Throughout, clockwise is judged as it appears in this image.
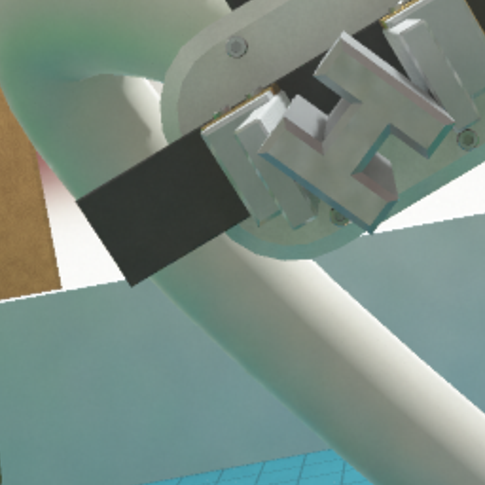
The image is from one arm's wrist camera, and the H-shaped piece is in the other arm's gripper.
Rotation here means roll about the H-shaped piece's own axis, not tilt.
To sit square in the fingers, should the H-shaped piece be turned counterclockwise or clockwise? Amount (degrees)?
23 degrees clockwise

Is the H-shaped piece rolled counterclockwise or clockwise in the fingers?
Counterclockwise
